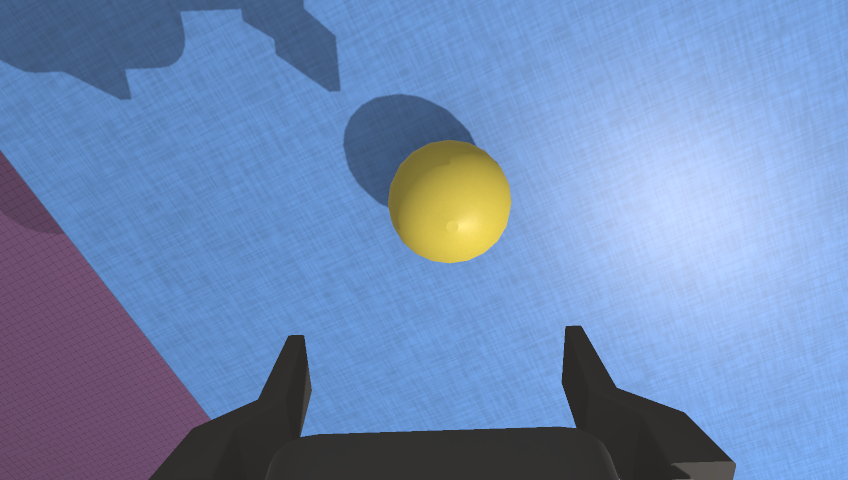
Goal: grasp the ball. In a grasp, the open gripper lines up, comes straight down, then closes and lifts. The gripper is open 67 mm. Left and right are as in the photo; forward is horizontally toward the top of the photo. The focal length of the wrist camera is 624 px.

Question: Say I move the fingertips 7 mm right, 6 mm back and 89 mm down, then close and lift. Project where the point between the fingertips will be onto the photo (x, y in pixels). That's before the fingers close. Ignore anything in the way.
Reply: (448, 237)

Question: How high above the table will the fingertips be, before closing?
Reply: 28 mm

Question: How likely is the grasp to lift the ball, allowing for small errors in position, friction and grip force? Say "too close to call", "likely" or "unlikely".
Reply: likely

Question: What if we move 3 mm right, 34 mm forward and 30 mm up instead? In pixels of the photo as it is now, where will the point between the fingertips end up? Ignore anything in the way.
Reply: (454, 307)
